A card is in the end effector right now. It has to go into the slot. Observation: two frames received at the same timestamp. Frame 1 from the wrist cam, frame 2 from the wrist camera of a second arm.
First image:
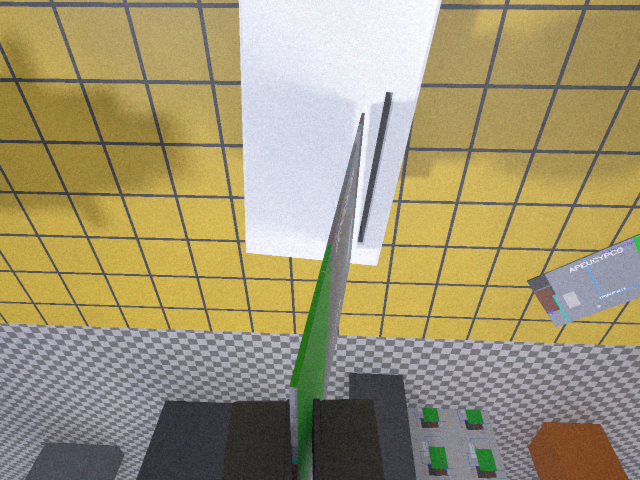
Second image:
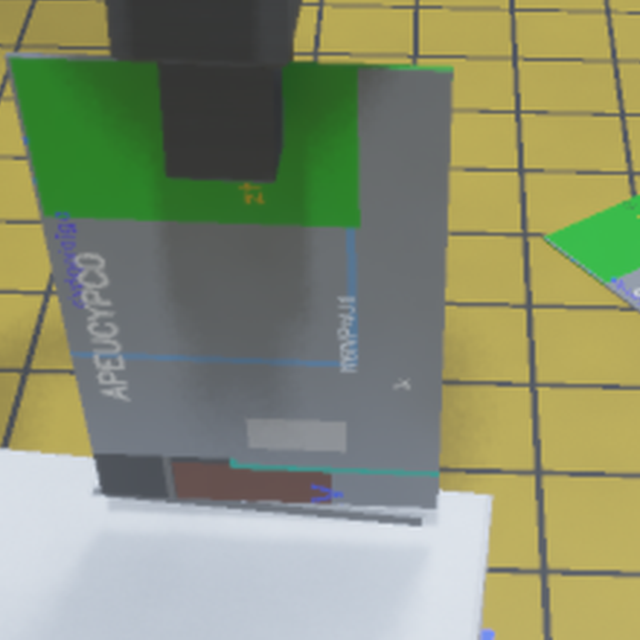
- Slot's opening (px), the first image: (372, 177)
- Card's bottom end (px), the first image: (355, 195)
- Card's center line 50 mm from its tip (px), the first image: (331, 312)
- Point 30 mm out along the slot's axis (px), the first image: (379, 233)
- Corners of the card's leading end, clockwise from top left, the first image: (361, 117), (364, 117), (350, 257), (348, 257)
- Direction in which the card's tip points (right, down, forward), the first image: [0.17, -0.60, 0.78]
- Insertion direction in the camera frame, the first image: [0.05, -0.62, 0.78]
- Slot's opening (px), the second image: (255, 504)
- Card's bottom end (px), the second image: (269, 500)
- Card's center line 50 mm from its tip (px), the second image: (248, 276)
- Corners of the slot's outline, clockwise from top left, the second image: (96, 484), (420, 515), (418, 524), (93, 493)
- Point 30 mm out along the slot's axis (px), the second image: (247, 365)
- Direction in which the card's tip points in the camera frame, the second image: [0.00, 0.62, 0.78]
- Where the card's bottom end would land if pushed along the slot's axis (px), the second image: (270, 529)
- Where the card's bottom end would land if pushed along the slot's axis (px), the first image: (355, 185)
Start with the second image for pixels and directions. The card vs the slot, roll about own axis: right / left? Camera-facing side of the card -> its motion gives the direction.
Right
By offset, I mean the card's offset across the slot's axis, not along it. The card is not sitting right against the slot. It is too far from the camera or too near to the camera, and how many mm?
Too near to the camera, by 6.0 mm.
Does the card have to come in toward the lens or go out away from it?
out
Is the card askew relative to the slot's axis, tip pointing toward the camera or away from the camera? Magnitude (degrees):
Away, 7 deg
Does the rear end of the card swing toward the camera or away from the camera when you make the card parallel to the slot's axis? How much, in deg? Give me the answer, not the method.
Away, 7 deg
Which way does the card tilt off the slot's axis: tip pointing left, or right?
Right
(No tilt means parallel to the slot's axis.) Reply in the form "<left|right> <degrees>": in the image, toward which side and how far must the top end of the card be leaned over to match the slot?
right 2
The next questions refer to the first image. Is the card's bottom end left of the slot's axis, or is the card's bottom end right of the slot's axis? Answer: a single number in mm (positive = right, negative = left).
-6.0
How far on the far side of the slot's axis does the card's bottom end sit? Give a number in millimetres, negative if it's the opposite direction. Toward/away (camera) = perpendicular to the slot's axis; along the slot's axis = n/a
2.1
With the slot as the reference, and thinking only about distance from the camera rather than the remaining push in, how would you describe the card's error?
Further from the camera than the target
